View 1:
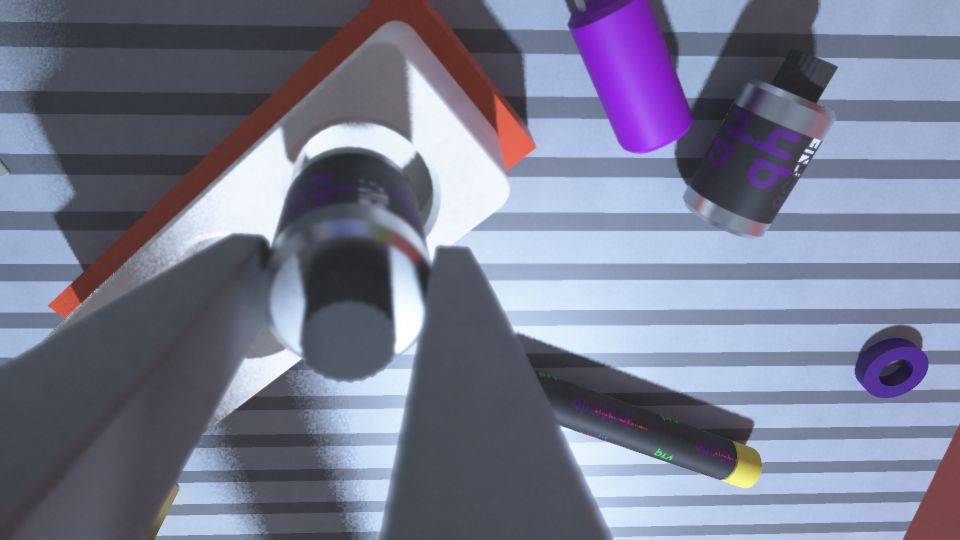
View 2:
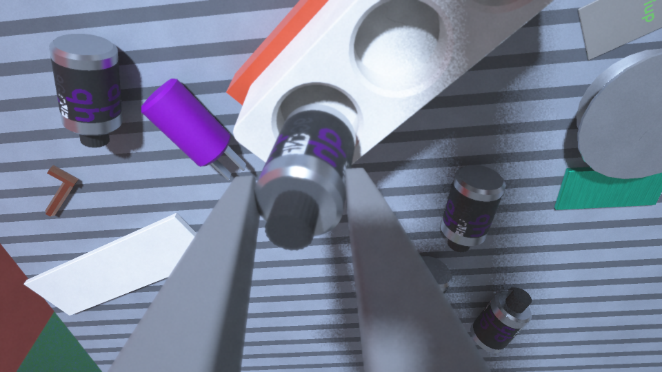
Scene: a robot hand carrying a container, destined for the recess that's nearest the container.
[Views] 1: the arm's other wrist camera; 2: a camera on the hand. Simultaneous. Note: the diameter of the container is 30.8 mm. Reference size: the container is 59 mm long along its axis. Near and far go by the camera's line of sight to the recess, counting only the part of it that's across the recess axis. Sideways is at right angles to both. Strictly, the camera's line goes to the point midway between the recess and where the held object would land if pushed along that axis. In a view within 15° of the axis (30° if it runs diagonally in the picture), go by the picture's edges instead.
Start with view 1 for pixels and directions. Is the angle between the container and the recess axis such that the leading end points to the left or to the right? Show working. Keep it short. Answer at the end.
Leading end at x=352, y=206
50 mm back along its center line: x=350, y=313
If it were straight, that would be at x=311, y=314
The difference has a component of 35.4 px to the right
At about 5.96 px/mm, that's 35.4 / 5.96 = 5.9 mm
Its back end leans asin(5.9 / 50) = 7° that way, so its leading end points to the left
Answer: left
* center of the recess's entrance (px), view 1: x=361, y=195
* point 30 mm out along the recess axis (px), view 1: x=343, y=245
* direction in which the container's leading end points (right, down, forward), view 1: [-0.17, -0.46, 0.87]
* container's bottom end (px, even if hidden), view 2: x=319, y=135
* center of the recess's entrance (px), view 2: x=317, y=125
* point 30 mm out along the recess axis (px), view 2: x=314, y=164
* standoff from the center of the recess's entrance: 8.0 mm
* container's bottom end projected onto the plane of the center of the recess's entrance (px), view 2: x=320, y=125
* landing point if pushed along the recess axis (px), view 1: x=357, y=194
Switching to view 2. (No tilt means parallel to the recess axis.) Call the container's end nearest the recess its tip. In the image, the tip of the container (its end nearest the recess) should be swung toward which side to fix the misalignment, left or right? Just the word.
left
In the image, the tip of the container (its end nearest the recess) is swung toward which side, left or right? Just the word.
right
